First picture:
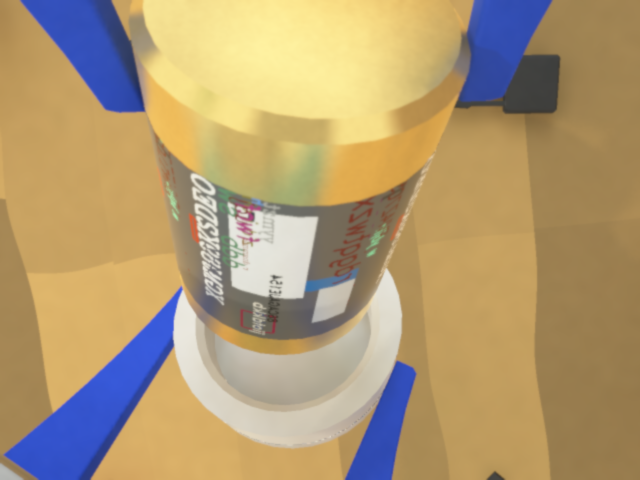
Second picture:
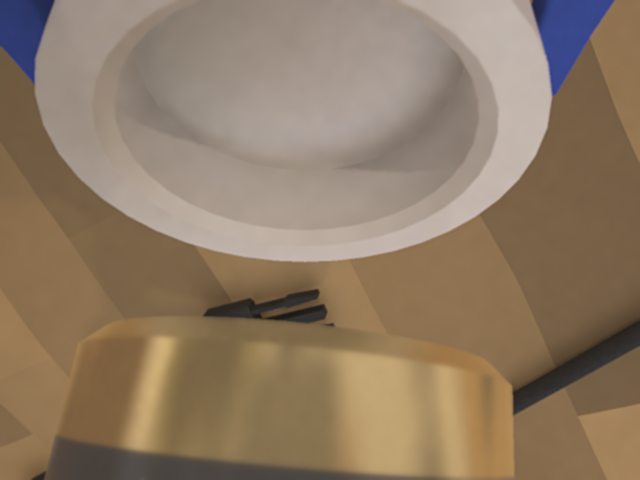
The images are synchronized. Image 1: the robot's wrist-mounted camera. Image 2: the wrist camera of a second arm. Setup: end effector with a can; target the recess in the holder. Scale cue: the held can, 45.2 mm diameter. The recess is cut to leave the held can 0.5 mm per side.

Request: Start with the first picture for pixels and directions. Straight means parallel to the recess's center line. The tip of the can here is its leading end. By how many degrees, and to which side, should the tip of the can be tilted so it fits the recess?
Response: 11.0° to the right
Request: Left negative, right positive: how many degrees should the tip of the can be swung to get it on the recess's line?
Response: 11.0°
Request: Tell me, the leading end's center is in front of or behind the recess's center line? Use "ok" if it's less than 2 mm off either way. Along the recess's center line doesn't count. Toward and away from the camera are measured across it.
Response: behind
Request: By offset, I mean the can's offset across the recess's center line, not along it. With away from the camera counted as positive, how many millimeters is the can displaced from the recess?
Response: 2.6 mm
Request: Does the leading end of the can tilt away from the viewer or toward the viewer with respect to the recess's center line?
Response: toward
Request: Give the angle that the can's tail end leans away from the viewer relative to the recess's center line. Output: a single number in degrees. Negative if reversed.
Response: 2.8
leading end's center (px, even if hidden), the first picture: x=281, y=265
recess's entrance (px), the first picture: x=287, y=316
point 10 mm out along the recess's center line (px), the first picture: x=283, y=303
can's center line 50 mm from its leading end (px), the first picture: x=298, y=101
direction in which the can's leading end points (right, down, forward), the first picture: [-0.13, 0.55, 0.82]
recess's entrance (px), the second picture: x=299, y=154
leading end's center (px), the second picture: x=299, y=355
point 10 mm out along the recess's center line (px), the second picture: x=297, y=219
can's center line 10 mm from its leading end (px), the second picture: x=289, y=451
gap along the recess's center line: 25.8 mm
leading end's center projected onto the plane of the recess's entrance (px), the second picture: x=303, y=169
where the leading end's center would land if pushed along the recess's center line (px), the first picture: x=292, y=305
